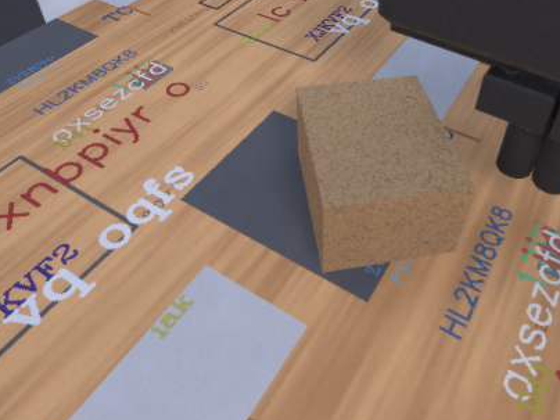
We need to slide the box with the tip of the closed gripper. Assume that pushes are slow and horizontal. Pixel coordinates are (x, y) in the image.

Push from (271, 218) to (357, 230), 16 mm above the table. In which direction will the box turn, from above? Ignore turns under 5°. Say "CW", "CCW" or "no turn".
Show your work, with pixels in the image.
In the image, it goes mostly right.
The center of mass is at (373, 166). Projected to the push's height, it's at (372, 171).
The push's line passes below the center of mass.
Pushing right, below the center of mass, turns it counterclockwise.
Answer: CCW
